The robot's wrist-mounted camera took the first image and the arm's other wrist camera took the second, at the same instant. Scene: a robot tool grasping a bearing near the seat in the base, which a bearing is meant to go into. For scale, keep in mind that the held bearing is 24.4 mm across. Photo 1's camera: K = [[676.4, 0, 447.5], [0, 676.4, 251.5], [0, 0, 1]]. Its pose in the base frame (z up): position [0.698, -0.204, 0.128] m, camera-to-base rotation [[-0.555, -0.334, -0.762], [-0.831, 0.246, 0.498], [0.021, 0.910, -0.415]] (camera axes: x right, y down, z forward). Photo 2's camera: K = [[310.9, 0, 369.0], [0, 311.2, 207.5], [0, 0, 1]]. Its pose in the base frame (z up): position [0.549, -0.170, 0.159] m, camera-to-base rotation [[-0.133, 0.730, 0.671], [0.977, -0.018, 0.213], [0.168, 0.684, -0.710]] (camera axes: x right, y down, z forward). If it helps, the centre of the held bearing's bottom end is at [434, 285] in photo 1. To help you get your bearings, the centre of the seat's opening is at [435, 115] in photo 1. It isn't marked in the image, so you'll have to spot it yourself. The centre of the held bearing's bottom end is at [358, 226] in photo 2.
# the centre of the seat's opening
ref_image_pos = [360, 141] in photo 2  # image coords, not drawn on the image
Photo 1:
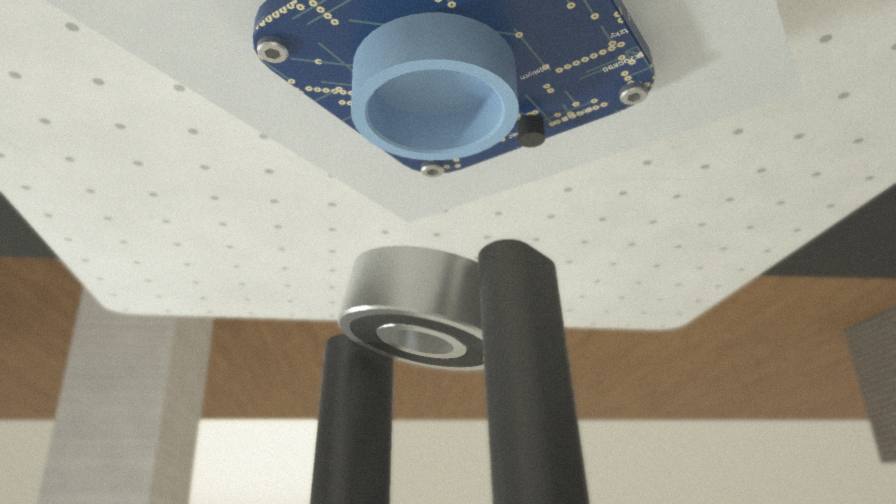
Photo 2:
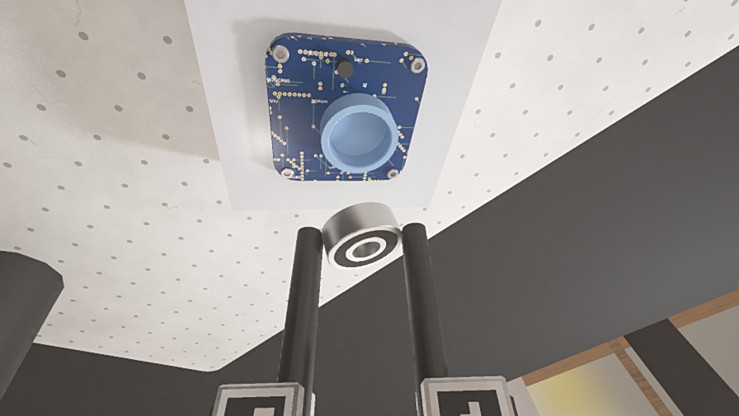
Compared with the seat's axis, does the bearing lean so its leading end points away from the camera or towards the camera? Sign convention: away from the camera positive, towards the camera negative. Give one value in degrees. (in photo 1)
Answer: 1
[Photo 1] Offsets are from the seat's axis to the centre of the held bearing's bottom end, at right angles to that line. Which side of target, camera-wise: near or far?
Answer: Near.
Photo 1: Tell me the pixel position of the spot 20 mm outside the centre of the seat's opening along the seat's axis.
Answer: [436, 212]
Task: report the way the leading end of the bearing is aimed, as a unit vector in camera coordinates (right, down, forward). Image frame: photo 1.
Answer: [0.19, -0.88, 0.43]
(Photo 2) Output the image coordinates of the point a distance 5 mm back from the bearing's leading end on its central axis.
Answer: [362, 239]
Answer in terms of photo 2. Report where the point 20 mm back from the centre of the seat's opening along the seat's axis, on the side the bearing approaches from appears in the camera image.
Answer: [368, 172]
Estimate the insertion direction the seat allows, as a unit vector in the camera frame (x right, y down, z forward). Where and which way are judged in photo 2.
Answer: [-0.17, -0.68, 0.71]
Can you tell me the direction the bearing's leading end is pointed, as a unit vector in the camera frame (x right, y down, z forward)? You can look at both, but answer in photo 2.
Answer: [-0.31, -0.76, 0.57]
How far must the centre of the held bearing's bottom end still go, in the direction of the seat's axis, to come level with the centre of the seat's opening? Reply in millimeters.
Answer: 37 mm
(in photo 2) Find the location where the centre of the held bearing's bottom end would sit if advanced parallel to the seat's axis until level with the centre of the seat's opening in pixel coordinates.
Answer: [345, 160]
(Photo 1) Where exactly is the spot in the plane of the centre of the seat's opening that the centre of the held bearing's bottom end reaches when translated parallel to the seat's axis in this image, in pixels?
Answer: [431, 79]
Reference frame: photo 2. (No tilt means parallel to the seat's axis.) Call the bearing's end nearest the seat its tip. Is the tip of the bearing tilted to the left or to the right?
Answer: The tip is tilted to the left.
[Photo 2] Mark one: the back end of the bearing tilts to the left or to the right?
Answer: right
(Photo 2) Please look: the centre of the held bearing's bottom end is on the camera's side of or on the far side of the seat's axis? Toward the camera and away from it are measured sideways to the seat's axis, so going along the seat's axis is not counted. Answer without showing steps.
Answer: far side
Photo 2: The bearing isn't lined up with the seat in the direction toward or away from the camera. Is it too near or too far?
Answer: Too far
